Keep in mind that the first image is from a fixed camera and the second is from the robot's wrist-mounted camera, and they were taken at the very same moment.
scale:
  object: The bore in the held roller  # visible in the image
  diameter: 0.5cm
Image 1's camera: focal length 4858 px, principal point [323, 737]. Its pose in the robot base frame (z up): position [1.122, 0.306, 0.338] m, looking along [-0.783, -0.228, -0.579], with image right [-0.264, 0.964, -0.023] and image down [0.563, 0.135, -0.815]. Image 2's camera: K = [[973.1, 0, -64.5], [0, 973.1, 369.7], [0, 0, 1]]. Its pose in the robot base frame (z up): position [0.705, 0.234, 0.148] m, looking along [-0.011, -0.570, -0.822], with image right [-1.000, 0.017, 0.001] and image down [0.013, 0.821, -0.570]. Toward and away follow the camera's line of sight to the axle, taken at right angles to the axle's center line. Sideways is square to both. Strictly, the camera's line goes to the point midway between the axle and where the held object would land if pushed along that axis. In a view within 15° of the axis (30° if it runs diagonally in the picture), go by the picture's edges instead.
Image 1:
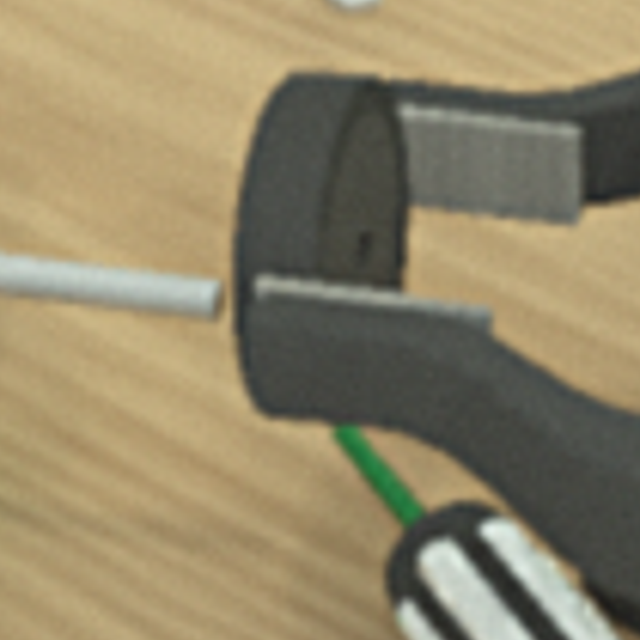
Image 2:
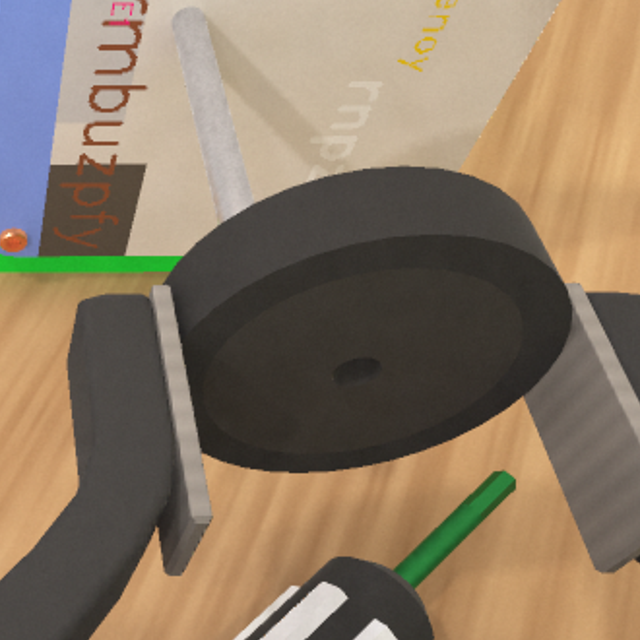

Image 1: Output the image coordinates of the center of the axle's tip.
[219, 302]
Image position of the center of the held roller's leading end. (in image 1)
[280, 245]
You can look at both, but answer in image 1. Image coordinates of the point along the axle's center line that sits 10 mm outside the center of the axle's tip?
[304, 312]
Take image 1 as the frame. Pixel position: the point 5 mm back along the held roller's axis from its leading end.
[323, 248]
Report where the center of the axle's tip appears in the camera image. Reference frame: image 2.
[255, 290]
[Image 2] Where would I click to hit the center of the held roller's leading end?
[332, 301]
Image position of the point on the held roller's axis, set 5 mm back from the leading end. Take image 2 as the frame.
[344, 337]
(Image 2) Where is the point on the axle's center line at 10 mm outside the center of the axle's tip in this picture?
[273, 360]
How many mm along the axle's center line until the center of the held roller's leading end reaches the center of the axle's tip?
5.6 mm
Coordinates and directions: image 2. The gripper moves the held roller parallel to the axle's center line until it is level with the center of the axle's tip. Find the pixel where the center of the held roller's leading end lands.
[320, 262]
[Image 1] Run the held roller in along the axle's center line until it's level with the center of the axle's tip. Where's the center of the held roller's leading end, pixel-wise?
[233, 239]
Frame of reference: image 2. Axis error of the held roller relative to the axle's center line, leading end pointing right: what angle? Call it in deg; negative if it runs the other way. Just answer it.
-1
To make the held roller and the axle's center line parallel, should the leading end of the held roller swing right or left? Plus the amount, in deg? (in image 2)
right, 1°
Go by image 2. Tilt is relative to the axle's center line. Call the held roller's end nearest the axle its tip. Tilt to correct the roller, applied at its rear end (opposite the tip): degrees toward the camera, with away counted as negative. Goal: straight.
-2°
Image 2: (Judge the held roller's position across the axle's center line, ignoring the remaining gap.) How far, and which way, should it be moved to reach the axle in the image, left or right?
7.5 mm left
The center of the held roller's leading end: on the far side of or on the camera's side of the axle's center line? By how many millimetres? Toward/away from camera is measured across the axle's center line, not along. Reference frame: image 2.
camera's side, 1.7 mm
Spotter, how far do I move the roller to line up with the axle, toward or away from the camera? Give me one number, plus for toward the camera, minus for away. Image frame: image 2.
-1.7 mm
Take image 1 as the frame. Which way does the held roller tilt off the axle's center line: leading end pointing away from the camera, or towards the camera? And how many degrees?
away, 1°
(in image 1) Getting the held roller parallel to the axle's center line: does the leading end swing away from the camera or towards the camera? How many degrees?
towards, 1°
